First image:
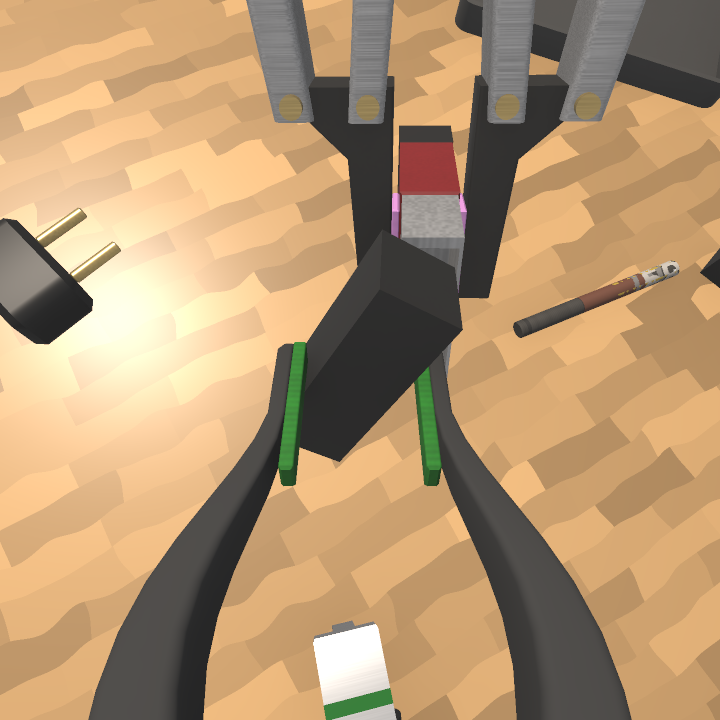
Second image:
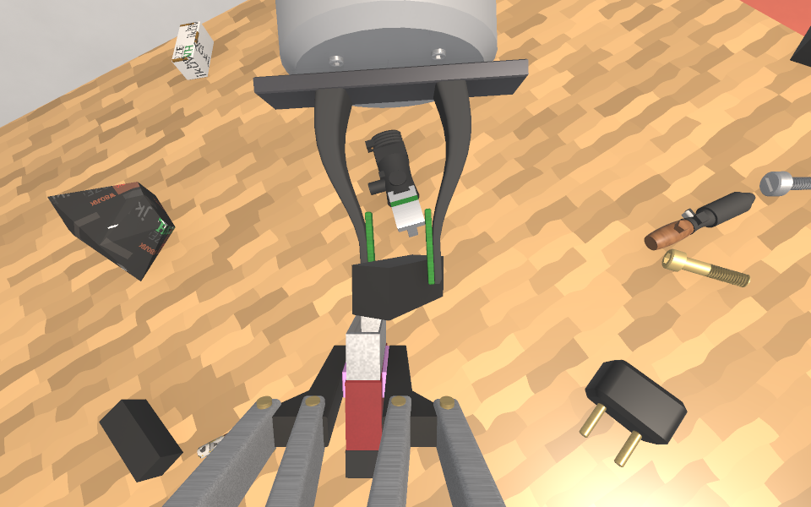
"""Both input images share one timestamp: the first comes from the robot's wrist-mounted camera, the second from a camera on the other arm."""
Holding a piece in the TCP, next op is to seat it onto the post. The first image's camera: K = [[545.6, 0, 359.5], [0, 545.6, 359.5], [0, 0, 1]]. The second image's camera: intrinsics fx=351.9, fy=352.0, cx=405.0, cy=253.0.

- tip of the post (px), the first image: [427, 317]
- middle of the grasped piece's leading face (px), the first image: [361, 325]
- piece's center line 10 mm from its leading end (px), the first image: [358, 358]
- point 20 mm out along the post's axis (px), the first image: [430, 382]
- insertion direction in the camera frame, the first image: [0.05, -0.70, 0.71]
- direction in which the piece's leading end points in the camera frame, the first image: [0.05, -0.69, 0.72]
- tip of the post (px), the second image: [368, 318]
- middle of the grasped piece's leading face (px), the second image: [402, 304]
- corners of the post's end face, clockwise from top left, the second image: [360, 307], [385, 307], [379, 334], [345, 334]
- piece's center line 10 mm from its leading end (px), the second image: [402, 280]
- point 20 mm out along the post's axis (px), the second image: [368, 271]
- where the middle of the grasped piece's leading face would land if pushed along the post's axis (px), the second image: [402, 320]
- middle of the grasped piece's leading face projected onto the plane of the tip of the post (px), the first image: [362, 306]
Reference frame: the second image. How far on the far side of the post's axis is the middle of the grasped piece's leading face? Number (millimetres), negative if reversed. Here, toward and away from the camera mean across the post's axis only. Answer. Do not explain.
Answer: -3.6
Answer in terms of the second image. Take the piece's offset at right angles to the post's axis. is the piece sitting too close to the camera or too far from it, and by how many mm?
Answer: too close to the camera, 3.6 mm
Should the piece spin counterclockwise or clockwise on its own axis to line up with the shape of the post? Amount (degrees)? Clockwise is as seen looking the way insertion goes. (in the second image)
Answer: counterclockwise, 30°
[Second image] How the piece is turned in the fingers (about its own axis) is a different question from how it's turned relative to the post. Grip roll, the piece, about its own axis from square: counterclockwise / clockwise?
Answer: clockwise
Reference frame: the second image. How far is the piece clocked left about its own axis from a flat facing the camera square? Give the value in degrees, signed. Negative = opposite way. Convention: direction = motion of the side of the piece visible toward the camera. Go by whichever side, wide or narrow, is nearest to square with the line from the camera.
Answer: +31
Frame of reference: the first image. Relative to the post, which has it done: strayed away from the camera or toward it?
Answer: toward
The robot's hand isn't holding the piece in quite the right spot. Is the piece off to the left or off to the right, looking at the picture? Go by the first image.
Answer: It's off to the left.
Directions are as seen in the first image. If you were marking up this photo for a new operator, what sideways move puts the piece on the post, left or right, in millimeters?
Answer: Right, 14.2 mm
